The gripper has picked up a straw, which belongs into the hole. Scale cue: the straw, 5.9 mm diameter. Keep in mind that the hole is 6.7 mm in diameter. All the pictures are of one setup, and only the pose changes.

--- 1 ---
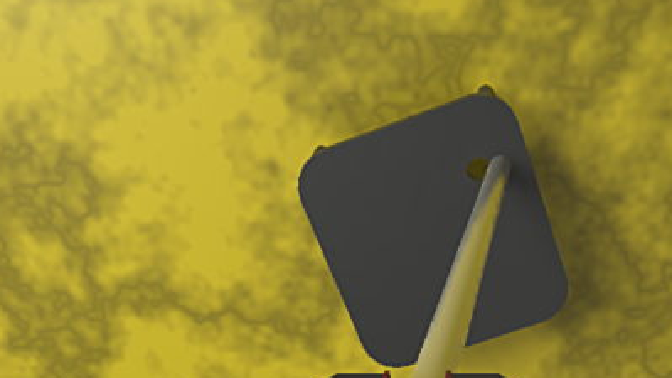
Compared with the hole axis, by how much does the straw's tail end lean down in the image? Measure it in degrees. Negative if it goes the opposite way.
0
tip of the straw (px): (500, 166)
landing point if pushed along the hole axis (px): (500, 165)

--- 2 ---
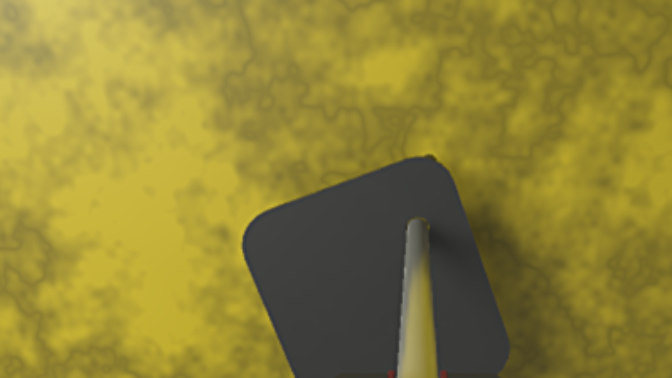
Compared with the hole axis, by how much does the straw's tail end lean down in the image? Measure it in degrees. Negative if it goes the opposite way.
0
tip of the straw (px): (417, 228)
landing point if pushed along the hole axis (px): (417, 228)

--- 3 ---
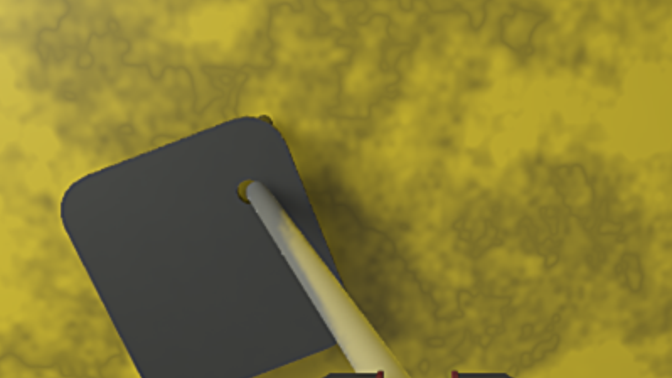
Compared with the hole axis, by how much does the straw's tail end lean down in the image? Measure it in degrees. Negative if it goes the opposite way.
3
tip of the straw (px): (257, 192)
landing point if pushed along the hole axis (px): (257, 191)

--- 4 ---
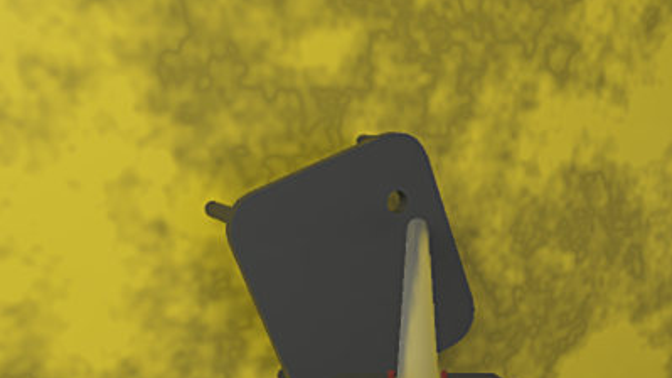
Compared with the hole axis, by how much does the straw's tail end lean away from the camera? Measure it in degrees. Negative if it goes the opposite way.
-28
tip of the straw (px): (417, 228)
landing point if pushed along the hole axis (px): (399, 224)

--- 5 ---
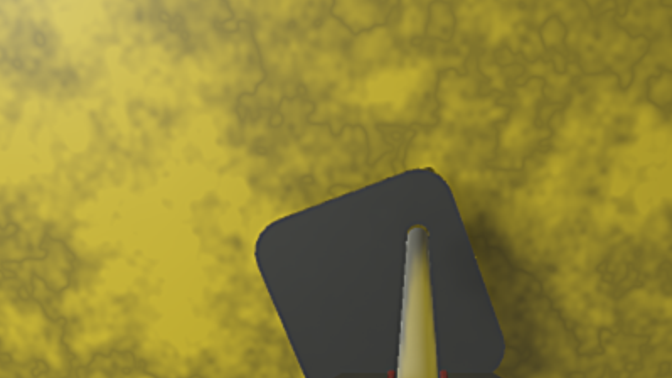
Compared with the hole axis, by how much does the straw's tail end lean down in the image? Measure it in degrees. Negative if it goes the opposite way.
0
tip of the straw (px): (417, 237)
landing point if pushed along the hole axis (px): (417, 228)

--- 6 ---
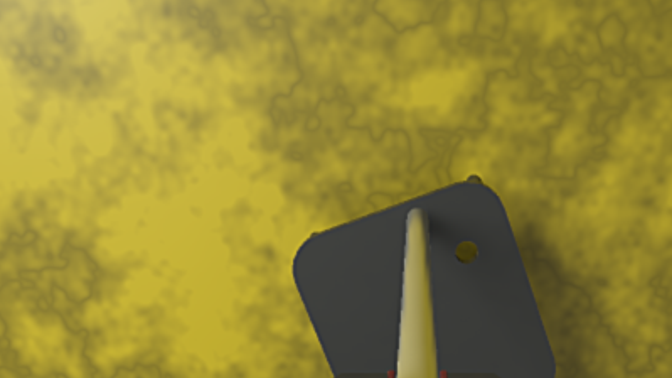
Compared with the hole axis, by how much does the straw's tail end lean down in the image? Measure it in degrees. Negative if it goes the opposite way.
0
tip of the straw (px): (417, 218)
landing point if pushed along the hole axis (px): (417, 218)

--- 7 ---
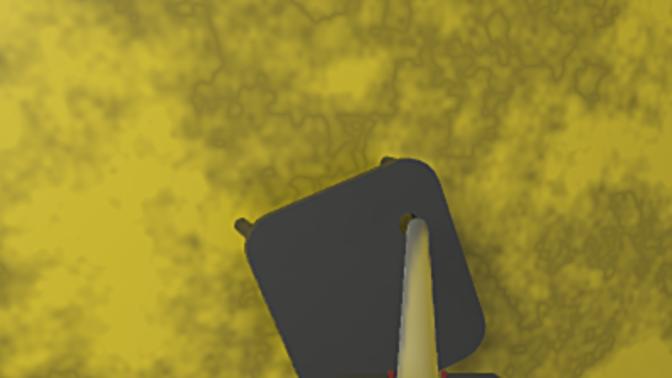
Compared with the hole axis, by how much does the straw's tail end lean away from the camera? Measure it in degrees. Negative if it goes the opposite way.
-19
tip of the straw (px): (417, 228)
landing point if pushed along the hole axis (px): (390, 217)

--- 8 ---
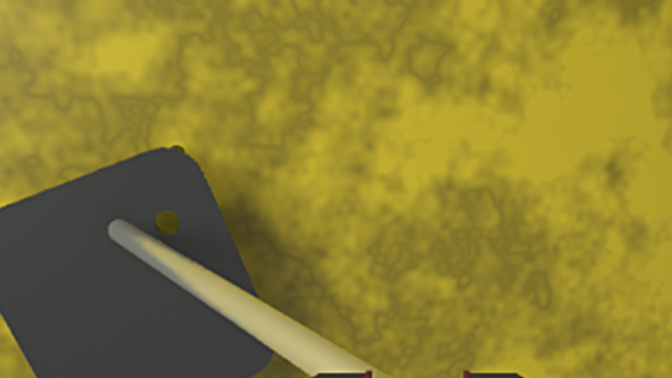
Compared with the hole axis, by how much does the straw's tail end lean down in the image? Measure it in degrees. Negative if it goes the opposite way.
1
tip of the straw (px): (119, 230)
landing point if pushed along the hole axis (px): (121, 225)
